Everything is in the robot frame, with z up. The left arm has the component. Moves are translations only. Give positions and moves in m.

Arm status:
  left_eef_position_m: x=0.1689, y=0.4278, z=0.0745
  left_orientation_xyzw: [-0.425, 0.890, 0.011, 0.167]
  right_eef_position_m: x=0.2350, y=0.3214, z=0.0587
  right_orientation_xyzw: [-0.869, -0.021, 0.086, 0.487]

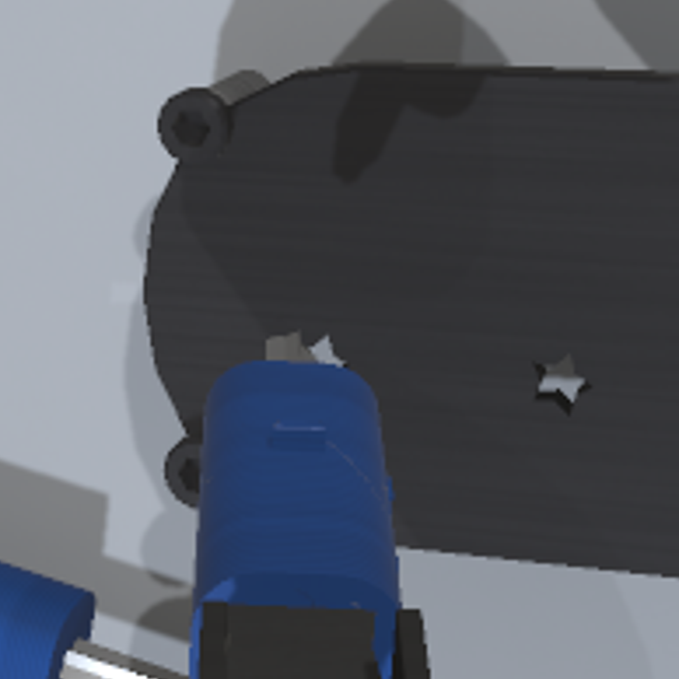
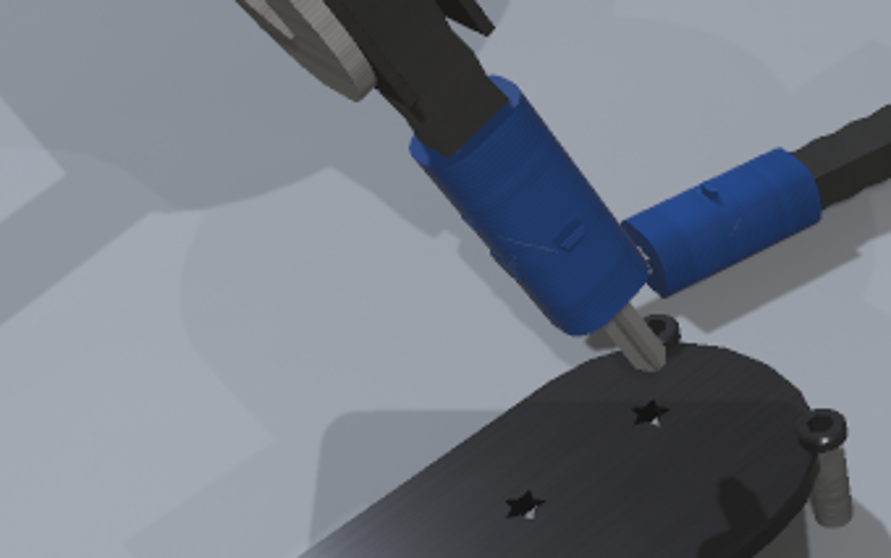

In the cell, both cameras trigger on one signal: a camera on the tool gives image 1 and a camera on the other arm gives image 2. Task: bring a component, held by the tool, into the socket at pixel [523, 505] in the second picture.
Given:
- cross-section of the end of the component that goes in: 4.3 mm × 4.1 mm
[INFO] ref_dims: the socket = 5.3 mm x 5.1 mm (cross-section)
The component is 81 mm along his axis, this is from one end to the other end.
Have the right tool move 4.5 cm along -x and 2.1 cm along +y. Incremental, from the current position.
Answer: x=-0.0450, y=0.0210, z=0.0000
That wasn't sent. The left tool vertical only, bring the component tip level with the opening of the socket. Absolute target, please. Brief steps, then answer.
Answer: Now at x=0.1689, y=0.4278, z=0.0745
Move by x=0.0000, y=0.0000, z=-0.0111
x: 0.1689 + 0.0000 = 0.1689
y: 0.4278 + 0.0000 = 0.4278
z: 0.0745 - 0.0111 = 0.0634
Answer: x=0.1689, y=0.4278, z=0.0634
